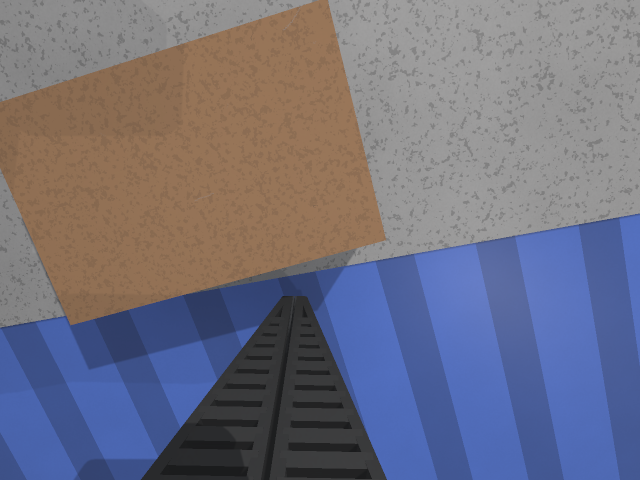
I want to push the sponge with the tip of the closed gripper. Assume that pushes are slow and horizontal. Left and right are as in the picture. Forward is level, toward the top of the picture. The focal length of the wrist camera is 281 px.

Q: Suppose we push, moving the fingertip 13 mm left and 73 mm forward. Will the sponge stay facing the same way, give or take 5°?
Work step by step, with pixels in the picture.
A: The push goes from (295, 311) to (257, 118).
In the picture, it goes mostly up.
The center of mass is at (206, 179). Projected to the push's height, it's at (211, 180).
The push's line passes right of the center of mass.
Pushing up, right of the center of mass, turns it counterclockwise.
Answer: No

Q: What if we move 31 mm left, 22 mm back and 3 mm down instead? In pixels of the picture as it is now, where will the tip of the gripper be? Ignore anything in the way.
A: (224, 356)
